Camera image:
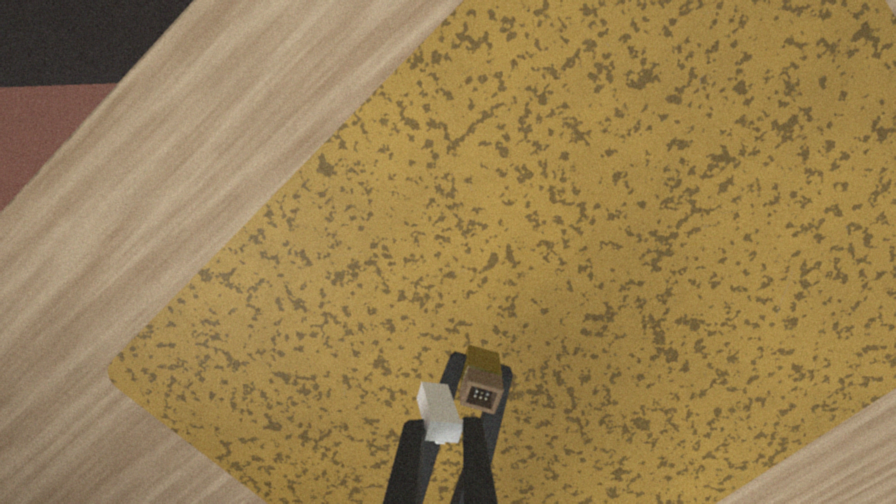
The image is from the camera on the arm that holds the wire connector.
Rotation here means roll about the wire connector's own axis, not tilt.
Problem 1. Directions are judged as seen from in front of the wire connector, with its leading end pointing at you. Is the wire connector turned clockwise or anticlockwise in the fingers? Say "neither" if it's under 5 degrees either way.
Anticlockwise
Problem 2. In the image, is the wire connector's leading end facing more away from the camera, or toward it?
Away
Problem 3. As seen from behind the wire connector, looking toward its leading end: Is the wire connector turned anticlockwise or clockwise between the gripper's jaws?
Clockwise
